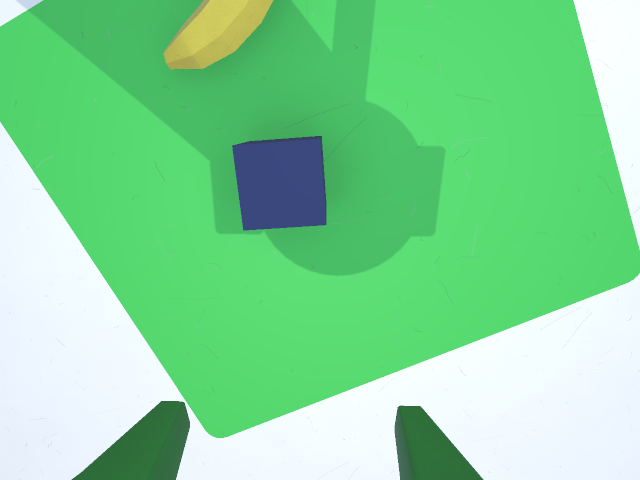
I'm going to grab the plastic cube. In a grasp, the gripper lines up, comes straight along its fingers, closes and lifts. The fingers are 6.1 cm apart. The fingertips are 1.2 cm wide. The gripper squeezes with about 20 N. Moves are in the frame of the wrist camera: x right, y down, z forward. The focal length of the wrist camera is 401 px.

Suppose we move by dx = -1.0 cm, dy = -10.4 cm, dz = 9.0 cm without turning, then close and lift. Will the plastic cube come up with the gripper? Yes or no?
Yes

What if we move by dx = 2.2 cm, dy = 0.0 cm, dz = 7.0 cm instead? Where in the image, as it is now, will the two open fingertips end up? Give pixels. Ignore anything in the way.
[284, 348] and [415, 350]

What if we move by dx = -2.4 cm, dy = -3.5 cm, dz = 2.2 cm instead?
[141, 284] and [315, 287]

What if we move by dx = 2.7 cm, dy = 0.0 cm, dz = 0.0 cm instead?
[279, 412] and [489, 417]

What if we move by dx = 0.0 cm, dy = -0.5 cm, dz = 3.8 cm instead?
[219, 357] and [377, 360]

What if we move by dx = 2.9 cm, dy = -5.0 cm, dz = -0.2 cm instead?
[286, 242] and [498, 245]

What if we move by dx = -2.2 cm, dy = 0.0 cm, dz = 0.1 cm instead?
[114, 410] and [319, 415]

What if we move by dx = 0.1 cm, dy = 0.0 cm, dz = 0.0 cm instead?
[191, 412] and [399, 417]

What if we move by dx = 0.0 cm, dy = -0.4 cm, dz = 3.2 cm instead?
[215, 364] and [379, 367]
